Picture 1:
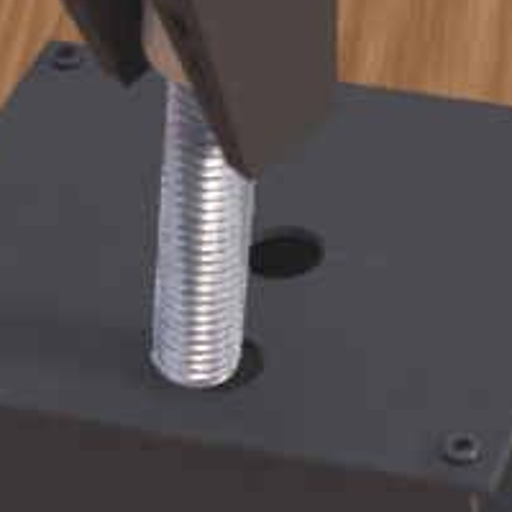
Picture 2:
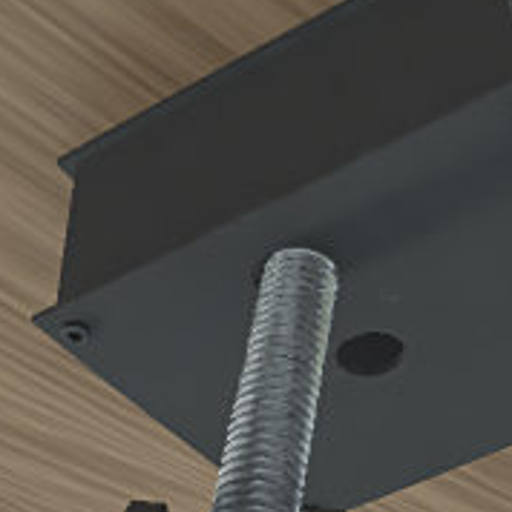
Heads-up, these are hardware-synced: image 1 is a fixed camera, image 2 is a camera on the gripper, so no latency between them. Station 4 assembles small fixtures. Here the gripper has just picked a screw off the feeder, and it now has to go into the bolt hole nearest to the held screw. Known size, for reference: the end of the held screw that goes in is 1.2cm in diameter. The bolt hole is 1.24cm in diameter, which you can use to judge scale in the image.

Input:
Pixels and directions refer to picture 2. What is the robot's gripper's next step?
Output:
Tilt the screw's rear end 11 degrees right, pivoting on its leading end. Move the screw 2.0 mm left and 2.3 mm to the far side. Then guide it straight in.
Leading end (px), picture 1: [196, 357]
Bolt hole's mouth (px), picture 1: [219, 362]
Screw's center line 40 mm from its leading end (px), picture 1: [210, 146]
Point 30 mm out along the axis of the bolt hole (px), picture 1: [200, 186]
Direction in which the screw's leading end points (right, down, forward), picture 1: [-0.11, 0.71, 0.69]
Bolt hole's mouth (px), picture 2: [290, 275]
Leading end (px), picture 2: [302, 270]
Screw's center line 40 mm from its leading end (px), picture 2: [261, 480]
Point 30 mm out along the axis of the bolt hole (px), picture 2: [299, 425]
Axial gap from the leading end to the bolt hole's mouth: 1.2 mm
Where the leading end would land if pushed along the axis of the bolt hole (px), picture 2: [302, 265]
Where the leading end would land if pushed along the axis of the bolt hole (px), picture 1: [196, 363]
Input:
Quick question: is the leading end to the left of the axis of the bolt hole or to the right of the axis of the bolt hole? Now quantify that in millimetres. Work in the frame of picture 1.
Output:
Left, 3.0 mm
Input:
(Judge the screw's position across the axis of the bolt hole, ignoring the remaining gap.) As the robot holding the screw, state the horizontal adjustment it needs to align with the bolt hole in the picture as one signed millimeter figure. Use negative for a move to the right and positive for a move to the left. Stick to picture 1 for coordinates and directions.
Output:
-3.0 mm
